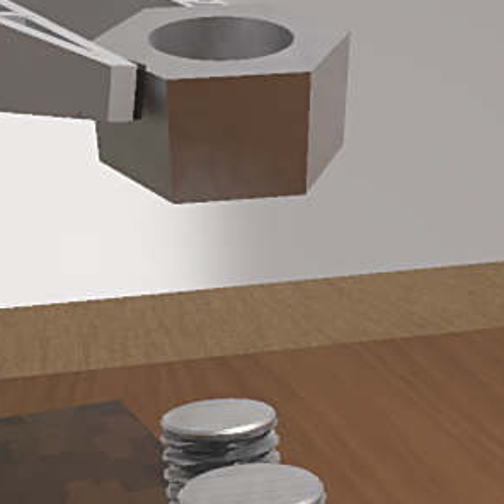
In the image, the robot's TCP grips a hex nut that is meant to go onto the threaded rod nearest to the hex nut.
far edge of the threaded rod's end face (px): (217, 399)
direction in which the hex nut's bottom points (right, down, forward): [0.00, 0.78, 0.62]

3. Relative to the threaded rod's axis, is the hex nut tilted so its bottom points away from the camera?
yes

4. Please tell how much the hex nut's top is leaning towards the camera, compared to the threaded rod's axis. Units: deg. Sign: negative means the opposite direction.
21
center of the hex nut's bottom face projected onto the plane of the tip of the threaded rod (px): (242, 418)
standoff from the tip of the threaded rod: 41.5 mm
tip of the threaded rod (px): (218, 414)
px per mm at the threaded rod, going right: 6.0

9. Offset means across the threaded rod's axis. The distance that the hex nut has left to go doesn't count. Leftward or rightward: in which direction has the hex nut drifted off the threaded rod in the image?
Rightward

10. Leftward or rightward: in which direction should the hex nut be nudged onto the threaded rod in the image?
Leftward
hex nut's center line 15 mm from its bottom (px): (221, 52)
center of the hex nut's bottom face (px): (223, 154)
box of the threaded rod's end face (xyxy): [163, 398, 272, 430]
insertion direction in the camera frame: [0.07, 0.95, 0.30]
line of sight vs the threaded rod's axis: 74 degrees
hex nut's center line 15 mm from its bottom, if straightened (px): (215, 47)

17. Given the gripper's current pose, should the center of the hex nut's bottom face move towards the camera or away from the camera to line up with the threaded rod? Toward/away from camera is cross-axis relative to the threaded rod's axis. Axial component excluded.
away

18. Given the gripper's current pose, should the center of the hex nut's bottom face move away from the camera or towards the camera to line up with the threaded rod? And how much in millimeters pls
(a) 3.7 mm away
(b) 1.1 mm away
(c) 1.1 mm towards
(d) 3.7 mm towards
a
